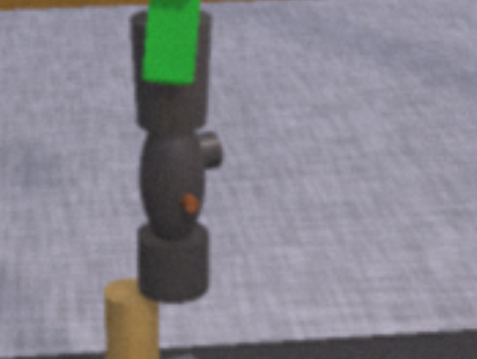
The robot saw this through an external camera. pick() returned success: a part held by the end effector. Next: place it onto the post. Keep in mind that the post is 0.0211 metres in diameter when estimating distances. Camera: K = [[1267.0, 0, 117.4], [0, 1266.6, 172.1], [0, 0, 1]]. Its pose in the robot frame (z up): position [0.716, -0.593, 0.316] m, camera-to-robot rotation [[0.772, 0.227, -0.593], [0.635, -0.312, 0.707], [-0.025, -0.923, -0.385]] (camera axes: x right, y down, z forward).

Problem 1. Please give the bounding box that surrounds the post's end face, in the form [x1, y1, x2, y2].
[103, 277, 158, 303]
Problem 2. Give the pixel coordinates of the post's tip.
(131, 290)
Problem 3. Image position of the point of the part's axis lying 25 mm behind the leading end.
(172, 228)
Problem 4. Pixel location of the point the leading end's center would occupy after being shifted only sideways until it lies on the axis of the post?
(131, 285)
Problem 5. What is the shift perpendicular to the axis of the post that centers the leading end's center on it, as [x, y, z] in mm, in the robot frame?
[-14.0, -8.2, 0.0]
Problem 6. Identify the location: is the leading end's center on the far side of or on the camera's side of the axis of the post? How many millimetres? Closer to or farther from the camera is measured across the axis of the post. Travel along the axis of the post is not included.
Unclear from this view: somewhere between 8.0 mm to the camera's side and 2.0 mm to the far side. A closer look or another angle would help.
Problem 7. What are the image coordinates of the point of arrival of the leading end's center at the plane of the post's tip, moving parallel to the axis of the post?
(173, 292)
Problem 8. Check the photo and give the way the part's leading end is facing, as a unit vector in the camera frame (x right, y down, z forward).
[0.02, 0.92, 0.38]
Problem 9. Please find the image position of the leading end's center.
(173, 287)
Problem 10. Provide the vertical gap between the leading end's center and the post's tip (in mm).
2.2
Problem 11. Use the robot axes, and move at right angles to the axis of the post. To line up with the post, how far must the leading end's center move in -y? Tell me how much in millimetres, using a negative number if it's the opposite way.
8.2
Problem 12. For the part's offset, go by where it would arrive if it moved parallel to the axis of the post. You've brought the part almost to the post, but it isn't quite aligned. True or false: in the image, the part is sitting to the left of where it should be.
False
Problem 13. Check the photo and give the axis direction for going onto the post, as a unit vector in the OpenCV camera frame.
[0.02, 0.92, 0.38]
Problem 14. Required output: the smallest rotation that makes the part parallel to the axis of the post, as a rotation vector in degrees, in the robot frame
[0, 0, 0]
